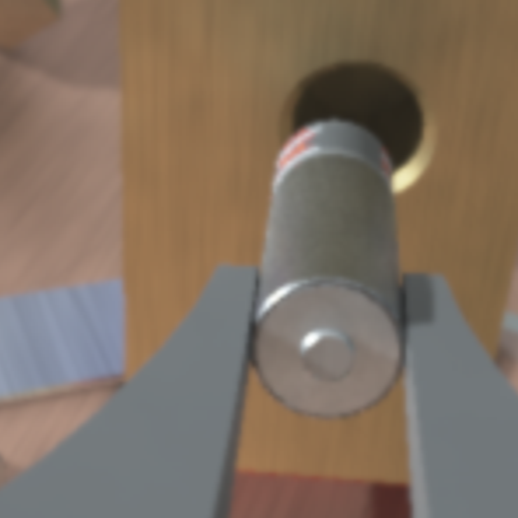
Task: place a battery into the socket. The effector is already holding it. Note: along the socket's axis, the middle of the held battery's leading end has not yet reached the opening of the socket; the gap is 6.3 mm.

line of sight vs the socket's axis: 30°
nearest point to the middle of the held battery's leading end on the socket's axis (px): [356, 159]
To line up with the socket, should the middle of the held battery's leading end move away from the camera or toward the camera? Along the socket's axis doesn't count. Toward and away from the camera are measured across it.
toward
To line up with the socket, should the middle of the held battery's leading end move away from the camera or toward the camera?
toward
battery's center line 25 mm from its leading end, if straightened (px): [327, 300]
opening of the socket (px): [357, 132]
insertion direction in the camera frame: [-0.02, -0.66, 0.75]
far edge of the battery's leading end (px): [332, 232]
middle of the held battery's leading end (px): [334, 177]
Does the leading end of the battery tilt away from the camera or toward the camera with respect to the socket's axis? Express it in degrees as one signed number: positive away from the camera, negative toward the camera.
14
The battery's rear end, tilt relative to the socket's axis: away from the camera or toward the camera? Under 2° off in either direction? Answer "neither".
toward
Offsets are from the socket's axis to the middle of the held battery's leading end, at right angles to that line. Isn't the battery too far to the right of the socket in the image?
No
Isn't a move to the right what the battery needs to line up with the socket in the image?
Yes
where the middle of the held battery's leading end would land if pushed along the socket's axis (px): [336, 150]
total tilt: 14°
